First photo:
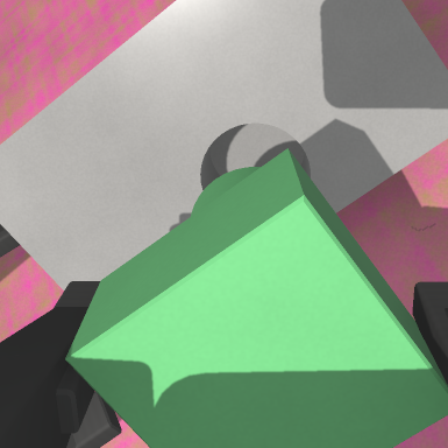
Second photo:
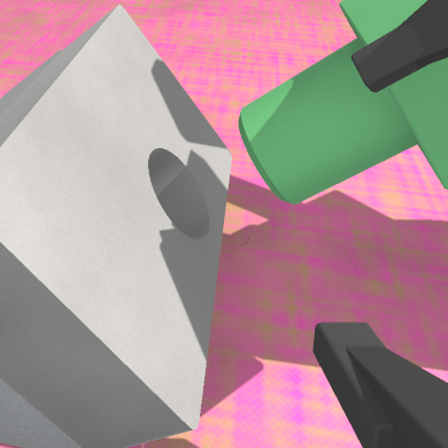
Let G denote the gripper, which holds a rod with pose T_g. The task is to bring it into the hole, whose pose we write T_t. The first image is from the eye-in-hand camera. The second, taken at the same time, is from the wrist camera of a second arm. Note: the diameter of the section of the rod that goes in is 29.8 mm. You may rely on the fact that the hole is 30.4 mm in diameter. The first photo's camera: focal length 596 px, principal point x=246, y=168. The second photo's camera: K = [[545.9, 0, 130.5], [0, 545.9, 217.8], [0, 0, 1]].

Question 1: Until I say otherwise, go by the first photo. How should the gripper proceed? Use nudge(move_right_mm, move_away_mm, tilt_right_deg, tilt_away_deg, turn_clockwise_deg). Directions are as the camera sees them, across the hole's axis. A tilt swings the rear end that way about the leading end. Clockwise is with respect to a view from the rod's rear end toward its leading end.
nudge(-0.3, -2.6, -3, 2, 0)
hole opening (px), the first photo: x=255, y=177
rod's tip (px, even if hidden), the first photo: x=254, y=225
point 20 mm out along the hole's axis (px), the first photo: x=254, y=204
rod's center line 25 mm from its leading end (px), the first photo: x=258, y=275
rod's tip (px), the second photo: x=263, y=159
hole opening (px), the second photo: x=180, y=193
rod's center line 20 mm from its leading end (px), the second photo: x=332, y=121
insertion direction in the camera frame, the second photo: [-0.76, 0.41, 0.50]
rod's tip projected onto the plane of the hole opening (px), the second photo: x=184, y=201
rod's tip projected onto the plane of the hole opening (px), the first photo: x=256, y=186
